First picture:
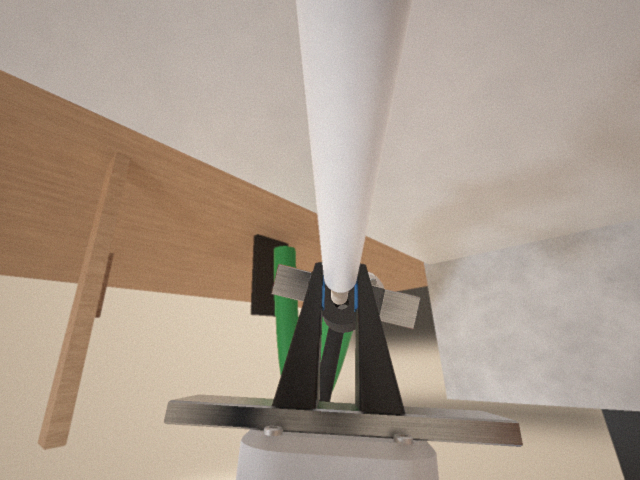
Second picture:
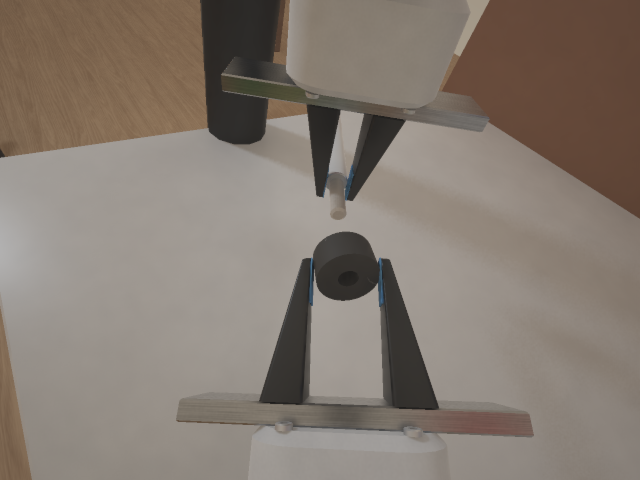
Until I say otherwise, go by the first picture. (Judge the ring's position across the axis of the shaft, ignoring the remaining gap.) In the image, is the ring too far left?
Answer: No
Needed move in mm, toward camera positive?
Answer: 3.3 mm
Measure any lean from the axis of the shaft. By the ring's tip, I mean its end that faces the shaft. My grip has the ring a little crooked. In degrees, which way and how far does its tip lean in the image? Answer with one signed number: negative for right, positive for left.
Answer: 6°
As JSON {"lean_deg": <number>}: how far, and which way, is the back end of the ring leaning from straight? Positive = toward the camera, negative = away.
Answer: {"lean_deg": 7}
